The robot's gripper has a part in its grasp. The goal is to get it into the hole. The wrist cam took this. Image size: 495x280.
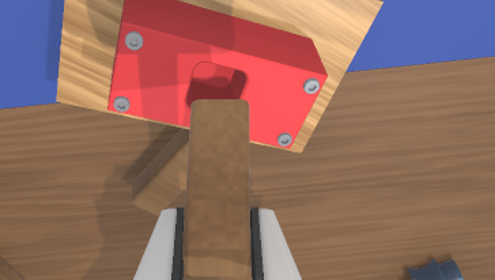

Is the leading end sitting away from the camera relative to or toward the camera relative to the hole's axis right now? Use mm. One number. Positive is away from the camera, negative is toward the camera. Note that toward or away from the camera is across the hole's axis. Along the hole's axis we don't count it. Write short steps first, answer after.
Leading end at (220, 119), hole at (215, 91)
Gap along the axis ≈ 31.7 mm
Pushed straight in, it lands at (214, 74)
Its miss has a component of 17.3 px toward the camera
Scale that way ≈ 2.13 px/mm
Offset = 17.3 / 2.13 = 8.1 mm
Answer: -8.1
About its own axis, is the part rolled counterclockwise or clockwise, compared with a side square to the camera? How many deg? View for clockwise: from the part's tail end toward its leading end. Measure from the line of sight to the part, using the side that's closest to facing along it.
3° counterclockwise
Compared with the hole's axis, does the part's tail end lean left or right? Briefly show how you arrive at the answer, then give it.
Leading end at (220, 119)
50 mm back along its center line: (217, 238)
If it were straight, that would be at (234, 216)
The difference has a component of 20.1 px left
At about 3.2 px/mm, that's 20.1 / 3.2 = 6.3 mm
Its tail end leans asin(6.3 / 50) = 7° that way, so its leading end points right
Answer: Left
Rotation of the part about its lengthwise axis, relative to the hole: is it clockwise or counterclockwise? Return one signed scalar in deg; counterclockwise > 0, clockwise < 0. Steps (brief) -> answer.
Across its leading end, its midline runs from (192, 119) to (248, 119)
Matched to the hole, that would run from (193, 112) to (246, 125)
So it's rolled about 20° counterclockwise
Answer: 20
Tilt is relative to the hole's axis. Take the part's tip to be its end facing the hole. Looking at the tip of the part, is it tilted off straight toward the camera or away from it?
Toward
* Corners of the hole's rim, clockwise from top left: (197, 61), (250, 74), (232, 118), (183, 107)
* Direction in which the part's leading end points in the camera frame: [0.02, -0.88, 0.47]
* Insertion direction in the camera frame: [-0.08, -0.74, 0.67]
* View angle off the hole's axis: 32°
